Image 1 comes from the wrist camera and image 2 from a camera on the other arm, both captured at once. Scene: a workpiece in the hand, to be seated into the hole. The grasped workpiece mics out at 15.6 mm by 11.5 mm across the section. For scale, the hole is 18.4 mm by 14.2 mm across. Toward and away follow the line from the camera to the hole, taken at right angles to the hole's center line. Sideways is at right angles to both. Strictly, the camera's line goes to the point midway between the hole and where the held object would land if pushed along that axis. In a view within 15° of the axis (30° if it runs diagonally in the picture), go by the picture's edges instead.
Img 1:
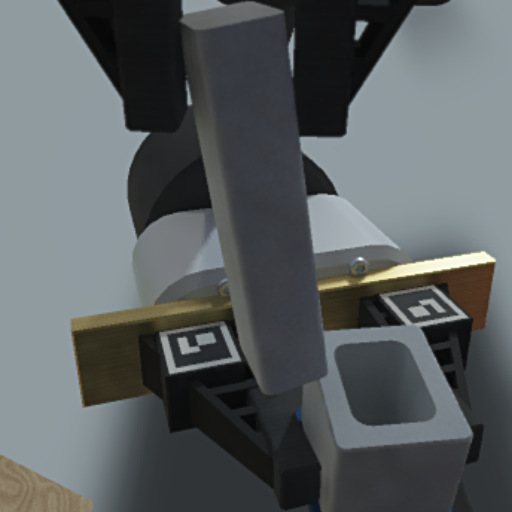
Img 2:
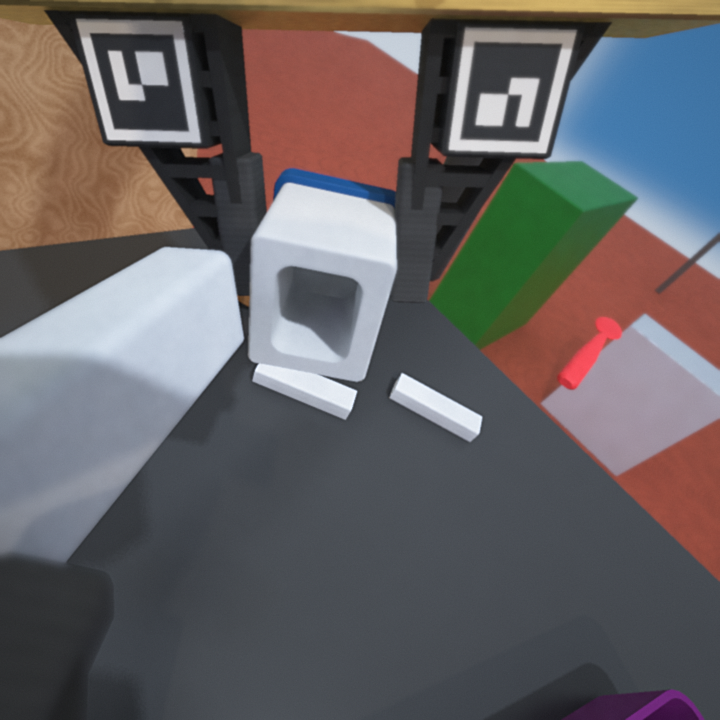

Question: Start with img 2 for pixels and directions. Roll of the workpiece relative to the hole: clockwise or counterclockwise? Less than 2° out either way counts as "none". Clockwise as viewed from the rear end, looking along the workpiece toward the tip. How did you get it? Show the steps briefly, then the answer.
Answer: Across its tip, its midline runs from (192, 249) to (212, 342)
Matched to the hole, that would run from (202, 250) to (202, 340)
So it's rolled about 12° counterclockwise
So: counterclockwise
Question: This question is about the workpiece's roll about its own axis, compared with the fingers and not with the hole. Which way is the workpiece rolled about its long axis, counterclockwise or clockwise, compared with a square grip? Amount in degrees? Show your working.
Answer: Across its tip, its midline runs from (192, 249) to (212, 342)
Square in the fingers, that would run from (211, 254) to (195, 337)
So it's rolled about 21° counterclockwise
So: 21° counterclockwise
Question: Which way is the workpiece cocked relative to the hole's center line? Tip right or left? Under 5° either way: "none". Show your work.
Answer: Tip at (202, 298)
30 mm back along its center line: (47, 432)
If it were straight, that would be at (97, 464)
The difference has a component of 56.5 px left
At about 11.45 px/mm, that's 56.5 / 11.45 = 4.9 mm
Its rear end leans asin(4.9 / 30) = 9° that way, so its tip points right
So: right
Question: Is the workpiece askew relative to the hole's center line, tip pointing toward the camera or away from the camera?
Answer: away
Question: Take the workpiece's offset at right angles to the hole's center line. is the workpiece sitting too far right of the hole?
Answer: no
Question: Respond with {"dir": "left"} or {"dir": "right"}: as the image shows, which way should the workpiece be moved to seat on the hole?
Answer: {"dir": "right"}
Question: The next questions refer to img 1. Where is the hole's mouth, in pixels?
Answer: (382, 379)
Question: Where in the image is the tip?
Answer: (282, 356)
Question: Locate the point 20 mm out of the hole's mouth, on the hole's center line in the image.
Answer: (397, 290)
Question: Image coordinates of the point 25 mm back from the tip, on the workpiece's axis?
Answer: (261, 229)
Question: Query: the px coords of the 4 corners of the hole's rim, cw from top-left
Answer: (330, 344), (405, 339), (442, 420), (355, 427)
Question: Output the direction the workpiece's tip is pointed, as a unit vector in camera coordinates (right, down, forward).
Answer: [0.15, 0.89, 0.43]
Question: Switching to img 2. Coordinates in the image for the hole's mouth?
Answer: (314, 318)
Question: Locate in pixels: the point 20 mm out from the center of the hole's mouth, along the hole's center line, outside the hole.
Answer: (293, 406)
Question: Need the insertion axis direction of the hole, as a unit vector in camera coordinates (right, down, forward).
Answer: [0.07, -0.65, 0.75]
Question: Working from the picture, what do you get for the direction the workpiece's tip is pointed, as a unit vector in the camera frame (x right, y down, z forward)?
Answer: [0.19, -0.54, 0.82]
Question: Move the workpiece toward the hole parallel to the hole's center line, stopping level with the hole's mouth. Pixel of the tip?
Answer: (212, 283)
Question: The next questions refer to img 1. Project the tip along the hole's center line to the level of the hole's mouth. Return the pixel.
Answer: (281, 375)
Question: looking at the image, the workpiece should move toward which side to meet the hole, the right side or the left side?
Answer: the right side
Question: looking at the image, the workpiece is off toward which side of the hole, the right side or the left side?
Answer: the left side
